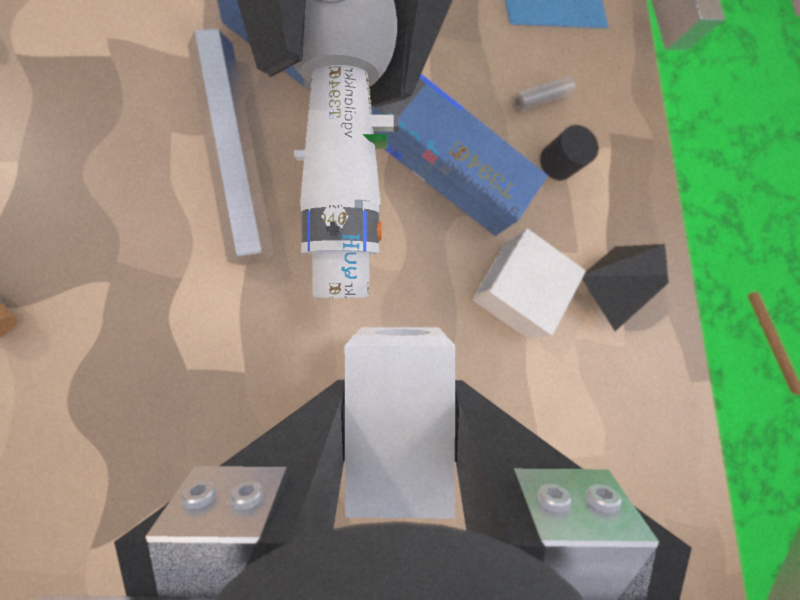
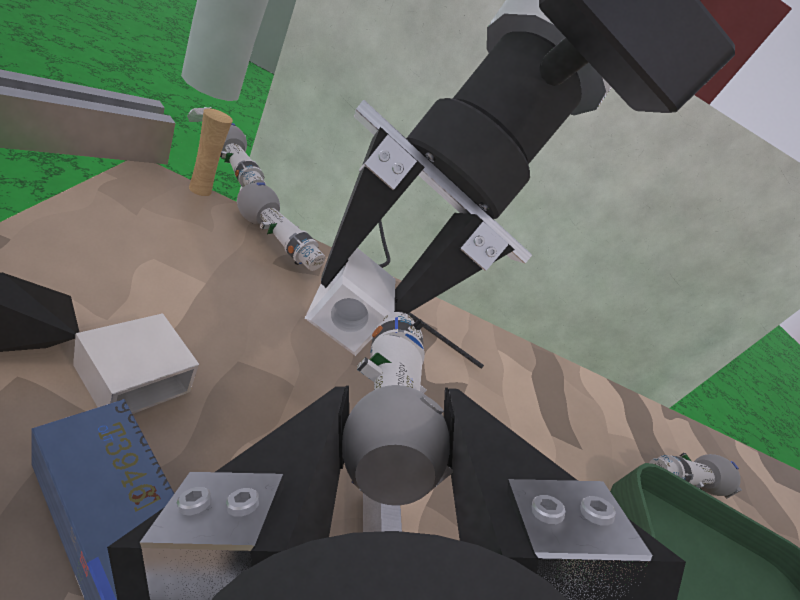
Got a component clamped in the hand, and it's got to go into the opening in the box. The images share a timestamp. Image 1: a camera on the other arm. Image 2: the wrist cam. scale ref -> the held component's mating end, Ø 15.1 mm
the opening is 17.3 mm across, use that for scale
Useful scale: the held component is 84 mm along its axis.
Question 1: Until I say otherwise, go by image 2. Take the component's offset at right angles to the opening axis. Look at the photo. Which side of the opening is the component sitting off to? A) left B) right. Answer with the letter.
B
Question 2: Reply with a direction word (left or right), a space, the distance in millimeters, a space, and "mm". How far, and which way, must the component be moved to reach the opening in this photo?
left 21.9 mm
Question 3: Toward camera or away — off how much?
3.1 mm toward the camera.
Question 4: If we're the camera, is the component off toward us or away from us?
toward us
